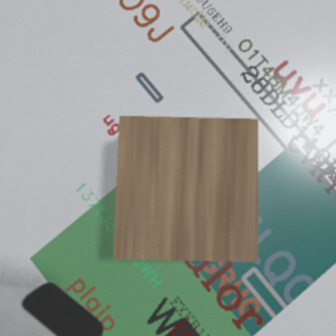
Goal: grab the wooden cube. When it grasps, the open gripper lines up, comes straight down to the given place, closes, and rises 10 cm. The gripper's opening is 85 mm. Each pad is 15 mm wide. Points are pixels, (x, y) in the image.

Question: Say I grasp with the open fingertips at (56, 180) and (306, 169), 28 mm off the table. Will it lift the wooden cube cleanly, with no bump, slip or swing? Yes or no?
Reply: Yes
